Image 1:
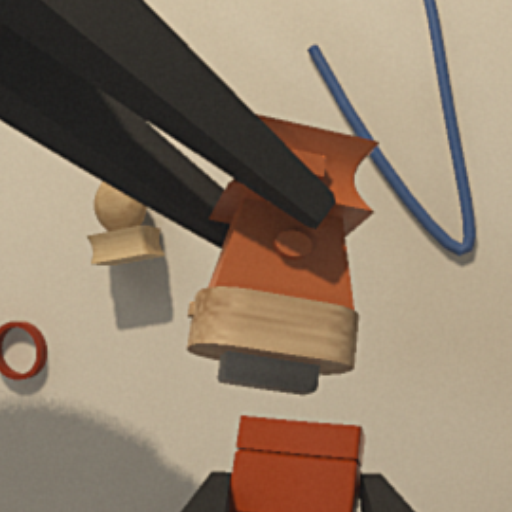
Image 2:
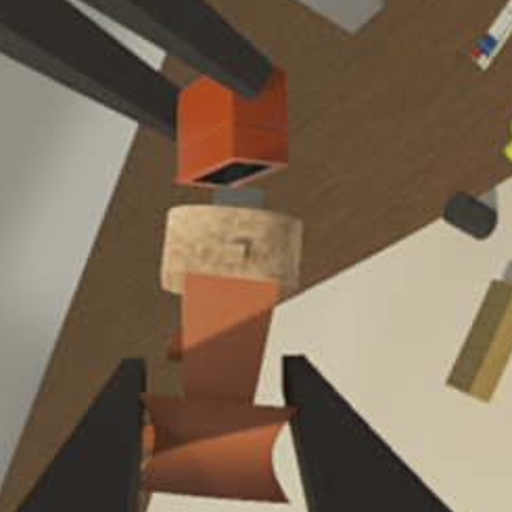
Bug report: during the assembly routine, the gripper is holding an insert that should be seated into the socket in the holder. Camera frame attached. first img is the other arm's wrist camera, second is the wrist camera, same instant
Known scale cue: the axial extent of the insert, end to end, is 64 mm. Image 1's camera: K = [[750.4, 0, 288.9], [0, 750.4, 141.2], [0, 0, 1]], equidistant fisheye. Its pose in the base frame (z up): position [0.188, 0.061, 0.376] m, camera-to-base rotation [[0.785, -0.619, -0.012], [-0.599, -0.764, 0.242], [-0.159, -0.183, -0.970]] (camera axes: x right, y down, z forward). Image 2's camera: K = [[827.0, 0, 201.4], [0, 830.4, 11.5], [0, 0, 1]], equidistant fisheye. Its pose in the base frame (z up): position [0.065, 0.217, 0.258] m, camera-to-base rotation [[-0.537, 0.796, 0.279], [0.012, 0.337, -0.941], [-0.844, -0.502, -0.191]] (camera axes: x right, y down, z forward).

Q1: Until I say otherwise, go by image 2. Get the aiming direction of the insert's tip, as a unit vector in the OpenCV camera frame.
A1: [0.10, -0.89, 0.45]
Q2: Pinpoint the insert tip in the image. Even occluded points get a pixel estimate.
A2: (235, 198)
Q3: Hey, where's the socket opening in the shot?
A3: (230, 174)
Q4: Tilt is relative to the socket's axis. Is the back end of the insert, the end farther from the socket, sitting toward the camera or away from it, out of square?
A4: Toward the camera
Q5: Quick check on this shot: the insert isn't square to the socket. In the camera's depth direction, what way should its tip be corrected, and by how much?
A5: Toward the camera, 3°
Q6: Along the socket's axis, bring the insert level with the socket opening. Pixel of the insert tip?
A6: (235, 163)
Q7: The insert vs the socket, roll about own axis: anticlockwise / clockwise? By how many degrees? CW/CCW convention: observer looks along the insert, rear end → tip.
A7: anticlockwise, 25 degrees
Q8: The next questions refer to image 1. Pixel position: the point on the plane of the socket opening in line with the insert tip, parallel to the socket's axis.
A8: (261, 420)
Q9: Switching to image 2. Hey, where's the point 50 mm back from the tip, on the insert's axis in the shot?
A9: (213, 424)
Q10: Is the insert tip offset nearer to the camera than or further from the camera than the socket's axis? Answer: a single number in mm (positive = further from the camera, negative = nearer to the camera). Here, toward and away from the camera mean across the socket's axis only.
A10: -10.4
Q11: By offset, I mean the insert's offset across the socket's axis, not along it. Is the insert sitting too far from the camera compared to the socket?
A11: No
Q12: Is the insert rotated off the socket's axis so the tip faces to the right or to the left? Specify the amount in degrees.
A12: right, 6 degrees
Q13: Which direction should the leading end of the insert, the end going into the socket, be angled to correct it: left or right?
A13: left
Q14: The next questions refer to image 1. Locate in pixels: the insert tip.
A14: (266, 387)
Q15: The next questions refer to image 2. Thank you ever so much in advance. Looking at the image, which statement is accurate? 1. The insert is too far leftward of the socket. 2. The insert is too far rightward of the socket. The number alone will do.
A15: 2
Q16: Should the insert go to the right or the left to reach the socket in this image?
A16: The left
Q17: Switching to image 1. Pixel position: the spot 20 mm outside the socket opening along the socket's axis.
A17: (313, 349)
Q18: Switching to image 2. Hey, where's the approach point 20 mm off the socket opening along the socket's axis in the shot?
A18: (230, 257)
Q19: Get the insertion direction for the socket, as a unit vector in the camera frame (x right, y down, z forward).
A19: [0.01, -0.91, 0.41]
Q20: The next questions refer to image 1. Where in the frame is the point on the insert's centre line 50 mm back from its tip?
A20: (289, 197)
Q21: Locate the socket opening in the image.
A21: (304, 427)
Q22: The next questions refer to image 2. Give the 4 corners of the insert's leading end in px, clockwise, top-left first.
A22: (216, 184), (260, 188), (252, 211), (212, 207)
